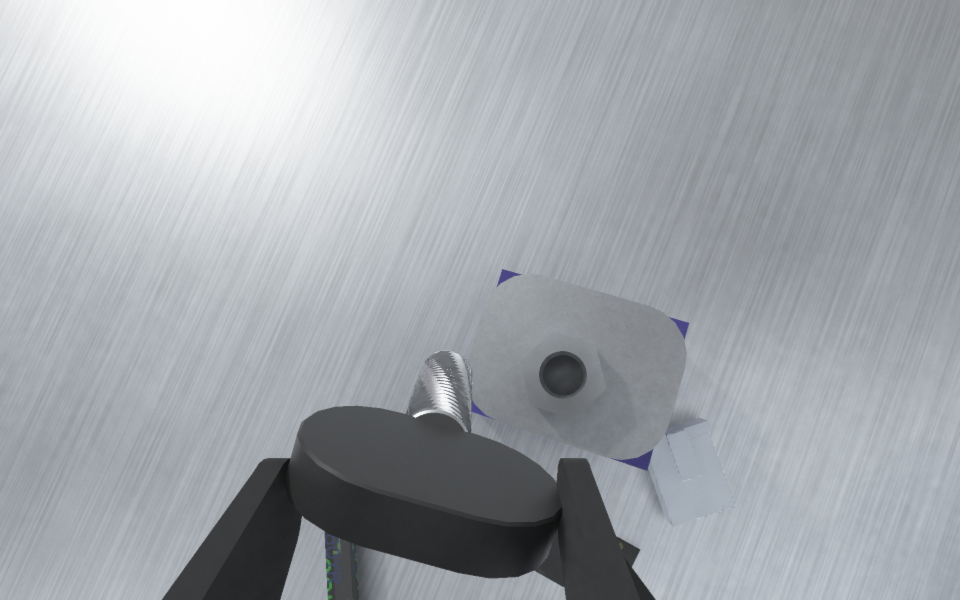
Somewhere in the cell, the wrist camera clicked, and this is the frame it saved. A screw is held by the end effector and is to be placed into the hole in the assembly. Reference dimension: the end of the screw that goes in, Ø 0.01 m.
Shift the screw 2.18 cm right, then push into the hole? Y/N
No. Swing the screw's back end 8° left and 16° up in the image, pivoting on its tip. Then make that move, and guide it straight in.
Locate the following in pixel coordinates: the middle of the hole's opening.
(562, 374)
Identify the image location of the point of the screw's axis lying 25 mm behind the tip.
(438, 420)
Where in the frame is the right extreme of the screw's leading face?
(471, 373)
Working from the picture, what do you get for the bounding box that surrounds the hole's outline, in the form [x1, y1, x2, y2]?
[539, 351, 586, 398]
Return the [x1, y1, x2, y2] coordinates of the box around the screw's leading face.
[421, 350, 471, 398]
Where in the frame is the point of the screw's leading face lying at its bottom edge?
(446, 398)
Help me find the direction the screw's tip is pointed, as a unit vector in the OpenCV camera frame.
[-0.01, -0.15, 0.99]
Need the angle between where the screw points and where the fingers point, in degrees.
16
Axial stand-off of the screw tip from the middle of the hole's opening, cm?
Hard to tell when looking along the axis: roughly 1.40 to 2.80 cm. A look from the side would help.
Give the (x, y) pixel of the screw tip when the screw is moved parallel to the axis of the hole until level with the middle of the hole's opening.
(465, 374)
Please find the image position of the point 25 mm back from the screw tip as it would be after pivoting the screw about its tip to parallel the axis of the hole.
(412, 373)
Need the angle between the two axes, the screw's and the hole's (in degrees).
18
